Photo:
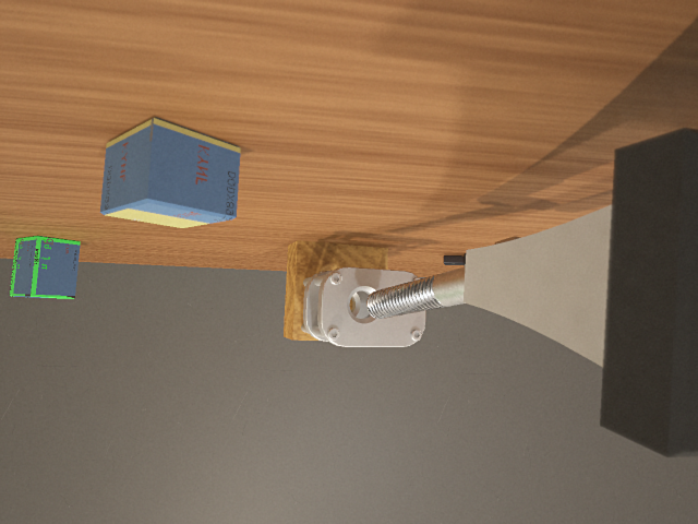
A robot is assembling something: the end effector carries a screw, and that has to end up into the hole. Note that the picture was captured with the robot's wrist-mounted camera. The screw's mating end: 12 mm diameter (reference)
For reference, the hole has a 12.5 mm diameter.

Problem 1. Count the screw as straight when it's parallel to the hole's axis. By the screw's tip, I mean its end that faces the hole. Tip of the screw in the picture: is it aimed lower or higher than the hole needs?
lower

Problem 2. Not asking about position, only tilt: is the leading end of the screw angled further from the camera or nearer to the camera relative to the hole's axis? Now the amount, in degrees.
14° nearer

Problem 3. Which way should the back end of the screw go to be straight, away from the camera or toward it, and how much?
Toward the camera, 14 degrees.

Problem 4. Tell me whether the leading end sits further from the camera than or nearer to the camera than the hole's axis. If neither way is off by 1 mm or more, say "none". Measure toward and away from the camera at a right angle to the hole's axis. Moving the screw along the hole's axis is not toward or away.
further

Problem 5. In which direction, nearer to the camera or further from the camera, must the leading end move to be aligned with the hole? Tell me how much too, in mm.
1.7 mm nearer
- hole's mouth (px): x=364, y=304
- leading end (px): x=377, y=305
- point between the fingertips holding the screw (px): x=513, y=279
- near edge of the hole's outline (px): x=351, y=304
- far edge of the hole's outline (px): x=377, y=305
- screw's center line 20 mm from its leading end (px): x=409, y=297
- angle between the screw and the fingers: 25°
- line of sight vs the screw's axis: 38°
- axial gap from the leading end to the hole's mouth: 9.9 mm
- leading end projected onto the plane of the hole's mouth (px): x=368, y=304
